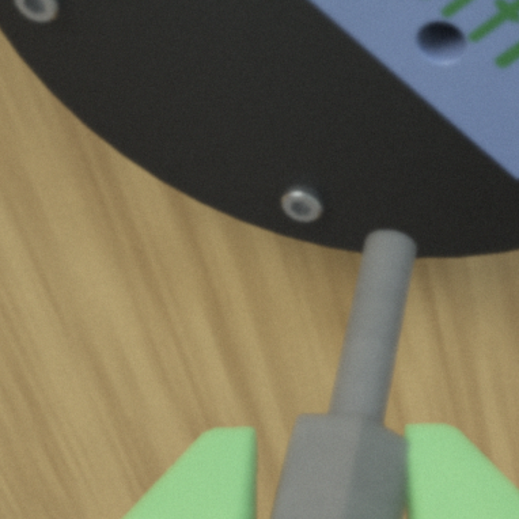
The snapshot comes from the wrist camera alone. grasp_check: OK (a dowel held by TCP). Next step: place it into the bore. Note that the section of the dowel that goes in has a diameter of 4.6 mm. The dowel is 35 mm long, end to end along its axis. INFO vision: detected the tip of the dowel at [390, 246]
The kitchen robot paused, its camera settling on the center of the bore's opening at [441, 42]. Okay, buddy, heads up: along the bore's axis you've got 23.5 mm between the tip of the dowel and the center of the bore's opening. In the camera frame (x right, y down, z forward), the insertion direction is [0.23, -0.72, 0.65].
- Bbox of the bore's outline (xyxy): [416, 22, 465, 63]
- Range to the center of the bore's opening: 11.1 cm
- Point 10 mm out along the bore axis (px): [423, 106]
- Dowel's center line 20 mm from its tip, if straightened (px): [339, 431]
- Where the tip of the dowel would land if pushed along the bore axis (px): [435, 83]

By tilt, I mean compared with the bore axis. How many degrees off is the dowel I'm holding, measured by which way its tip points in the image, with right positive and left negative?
-3°

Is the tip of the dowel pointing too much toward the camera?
Yes

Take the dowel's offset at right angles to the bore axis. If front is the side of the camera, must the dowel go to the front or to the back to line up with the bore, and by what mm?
To the front, 5 mm.
